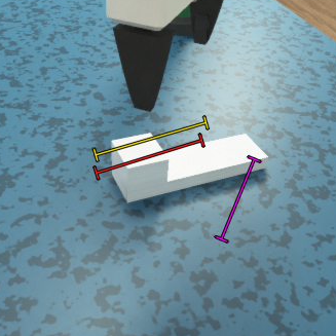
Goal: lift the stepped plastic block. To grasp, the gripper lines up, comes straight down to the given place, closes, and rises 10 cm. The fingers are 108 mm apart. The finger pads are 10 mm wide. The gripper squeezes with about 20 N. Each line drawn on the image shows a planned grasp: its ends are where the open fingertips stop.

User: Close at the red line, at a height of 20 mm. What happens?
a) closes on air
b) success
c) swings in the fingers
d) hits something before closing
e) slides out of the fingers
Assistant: b
